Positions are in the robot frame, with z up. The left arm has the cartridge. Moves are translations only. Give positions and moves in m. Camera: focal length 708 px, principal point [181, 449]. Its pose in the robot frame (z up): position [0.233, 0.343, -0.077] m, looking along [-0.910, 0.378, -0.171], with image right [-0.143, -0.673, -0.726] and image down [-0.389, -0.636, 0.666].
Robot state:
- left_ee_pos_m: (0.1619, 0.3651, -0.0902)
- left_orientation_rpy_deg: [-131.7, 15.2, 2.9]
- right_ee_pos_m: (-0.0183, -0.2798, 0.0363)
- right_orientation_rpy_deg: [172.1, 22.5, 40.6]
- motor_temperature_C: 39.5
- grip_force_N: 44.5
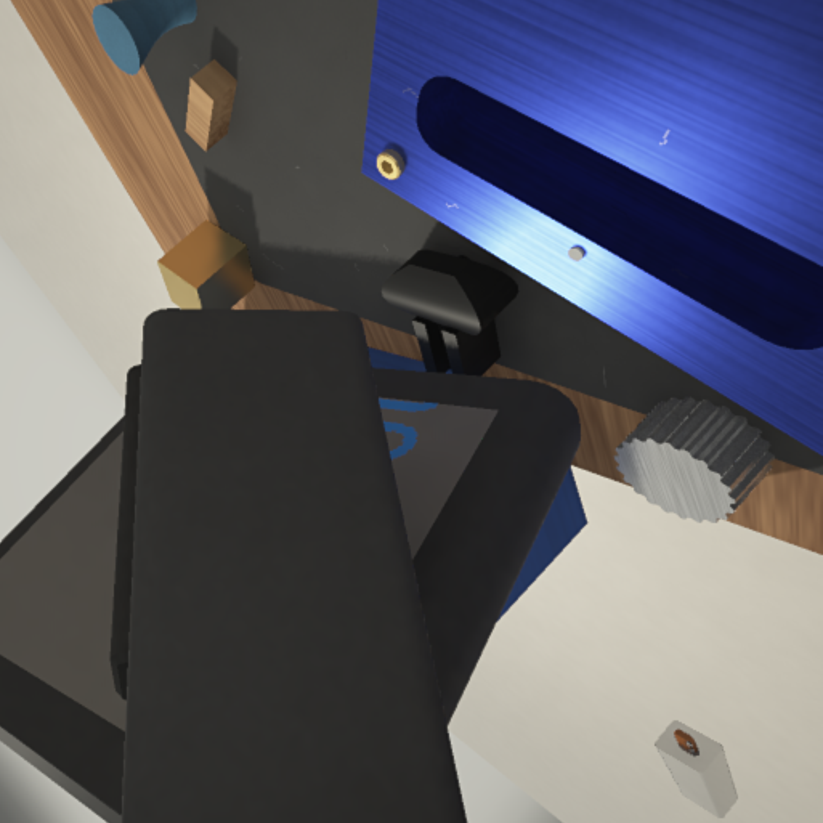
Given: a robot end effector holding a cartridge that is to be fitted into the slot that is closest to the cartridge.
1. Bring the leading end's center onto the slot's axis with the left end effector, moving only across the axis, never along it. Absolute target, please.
(0.1702, 0.3580, -0.0902)

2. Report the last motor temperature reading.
39.5 C

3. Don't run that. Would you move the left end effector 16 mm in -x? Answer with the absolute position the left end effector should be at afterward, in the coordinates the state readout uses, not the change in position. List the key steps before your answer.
Now at (0.1619, 0.3651, -0.0902)
Move by (-0.0160, 0.0000, 0.0000)
x: 0.1619 - 0.0160 = 0.1459
y: 0.3651 + 0.0000 = 0.3651
z: -0.0902 + 0.0000 = -0.0902
=> (0.1459, 0.3651, -0.0902)
